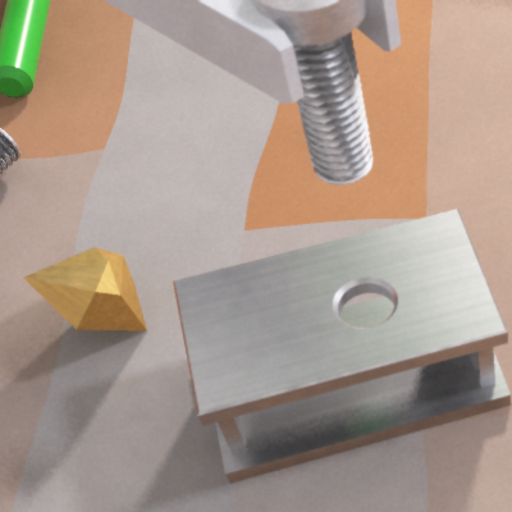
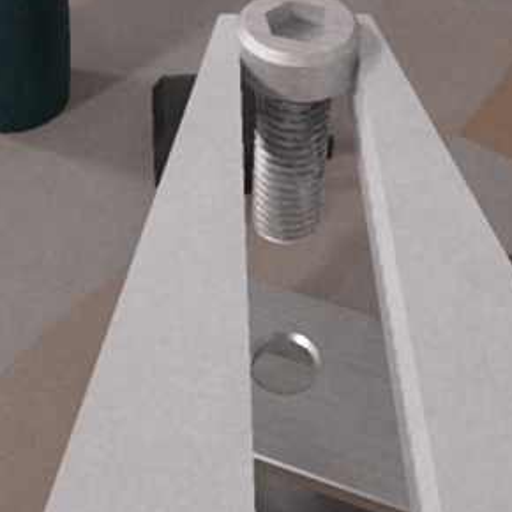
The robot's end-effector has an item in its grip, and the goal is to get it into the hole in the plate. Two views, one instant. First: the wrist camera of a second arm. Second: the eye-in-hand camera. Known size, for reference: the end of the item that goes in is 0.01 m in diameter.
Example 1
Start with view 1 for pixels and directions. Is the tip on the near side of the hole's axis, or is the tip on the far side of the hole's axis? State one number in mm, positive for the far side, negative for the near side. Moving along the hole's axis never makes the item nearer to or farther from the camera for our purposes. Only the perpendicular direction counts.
0.5
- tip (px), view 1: (343, 164)
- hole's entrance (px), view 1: (365, 302)
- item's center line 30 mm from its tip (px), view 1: (311, 6)
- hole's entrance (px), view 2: (283, 362)
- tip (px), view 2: (285, 220)
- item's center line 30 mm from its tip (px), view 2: (296, 59)
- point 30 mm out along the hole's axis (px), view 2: (292, 241)
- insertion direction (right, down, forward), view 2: [0.00, 0.78, 0.62]
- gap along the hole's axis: 34.4 mm
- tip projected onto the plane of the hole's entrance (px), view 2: (276, 362)
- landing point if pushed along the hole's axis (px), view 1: (370, 299)
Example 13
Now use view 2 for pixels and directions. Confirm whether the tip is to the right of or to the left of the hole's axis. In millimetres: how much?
left, 1.2 mm
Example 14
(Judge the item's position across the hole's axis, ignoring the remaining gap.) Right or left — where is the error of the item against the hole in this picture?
Left
